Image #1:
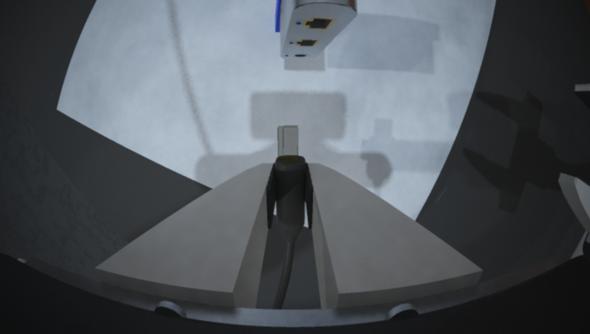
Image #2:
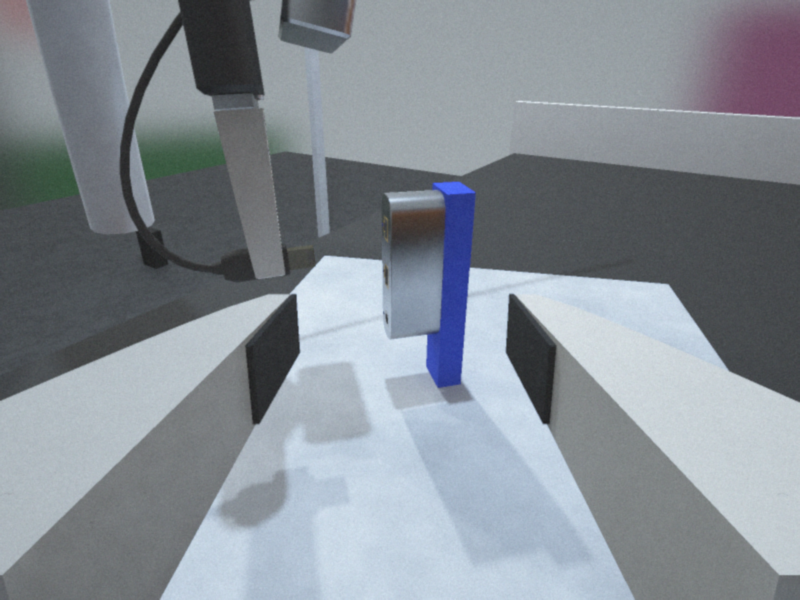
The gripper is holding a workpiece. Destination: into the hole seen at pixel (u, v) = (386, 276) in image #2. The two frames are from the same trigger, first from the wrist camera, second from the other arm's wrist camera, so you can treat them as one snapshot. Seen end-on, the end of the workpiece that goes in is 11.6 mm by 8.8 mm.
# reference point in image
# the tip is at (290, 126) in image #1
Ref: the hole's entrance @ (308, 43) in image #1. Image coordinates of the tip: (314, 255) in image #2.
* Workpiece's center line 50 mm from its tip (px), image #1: (290, 227)
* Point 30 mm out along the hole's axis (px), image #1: (308, 101)
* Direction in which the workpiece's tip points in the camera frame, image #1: [0.00, -0.96, -0.27]
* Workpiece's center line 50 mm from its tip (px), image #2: (225, 267)
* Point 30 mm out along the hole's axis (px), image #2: (337, 281)
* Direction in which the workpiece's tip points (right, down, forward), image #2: [0.96, -0.15, 0.22]
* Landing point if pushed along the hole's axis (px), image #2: (382, 249)
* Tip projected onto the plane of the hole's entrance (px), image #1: (289, 35)
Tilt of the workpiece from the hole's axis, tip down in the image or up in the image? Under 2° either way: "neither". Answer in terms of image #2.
Up
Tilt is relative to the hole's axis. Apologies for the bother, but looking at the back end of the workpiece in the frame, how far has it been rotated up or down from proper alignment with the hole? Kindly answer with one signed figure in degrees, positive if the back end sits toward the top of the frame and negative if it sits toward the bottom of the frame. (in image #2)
-3°
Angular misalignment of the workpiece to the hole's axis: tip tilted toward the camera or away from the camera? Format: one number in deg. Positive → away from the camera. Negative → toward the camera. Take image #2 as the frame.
-1
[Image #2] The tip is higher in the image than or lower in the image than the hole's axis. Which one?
Higher
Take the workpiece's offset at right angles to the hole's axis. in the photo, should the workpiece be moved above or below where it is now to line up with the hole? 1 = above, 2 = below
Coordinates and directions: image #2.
2
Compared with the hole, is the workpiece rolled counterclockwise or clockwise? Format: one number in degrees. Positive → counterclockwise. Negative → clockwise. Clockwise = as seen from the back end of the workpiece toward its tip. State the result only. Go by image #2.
6
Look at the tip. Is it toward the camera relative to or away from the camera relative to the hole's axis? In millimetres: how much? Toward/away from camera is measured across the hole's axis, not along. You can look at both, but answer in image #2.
Away, 4.4 mm
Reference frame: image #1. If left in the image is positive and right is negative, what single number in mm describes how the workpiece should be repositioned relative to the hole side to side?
-8.6 mm
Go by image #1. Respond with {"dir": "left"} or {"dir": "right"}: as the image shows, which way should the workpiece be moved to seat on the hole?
{"dir": "right"}
